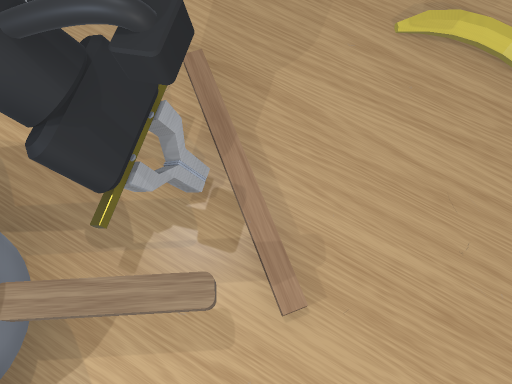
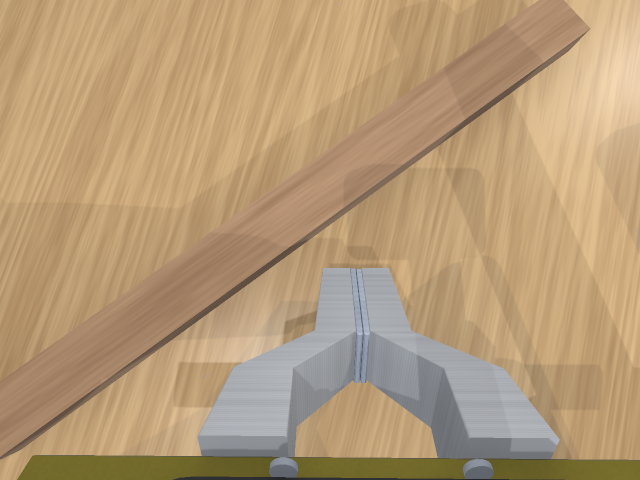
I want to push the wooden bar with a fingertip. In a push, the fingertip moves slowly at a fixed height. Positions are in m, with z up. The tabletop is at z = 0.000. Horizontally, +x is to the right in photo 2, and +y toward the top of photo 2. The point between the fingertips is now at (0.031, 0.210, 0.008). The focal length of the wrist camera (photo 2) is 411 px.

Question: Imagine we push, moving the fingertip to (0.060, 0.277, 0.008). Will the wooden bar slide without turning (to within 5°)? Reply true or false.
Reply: false

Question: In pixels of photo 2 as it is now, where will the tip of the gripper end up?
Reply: (433, 100)

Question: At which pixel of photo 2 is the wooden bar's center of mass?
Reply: (297, 211)

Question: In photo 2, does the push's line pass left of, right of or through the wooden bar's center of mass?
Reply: Right of it
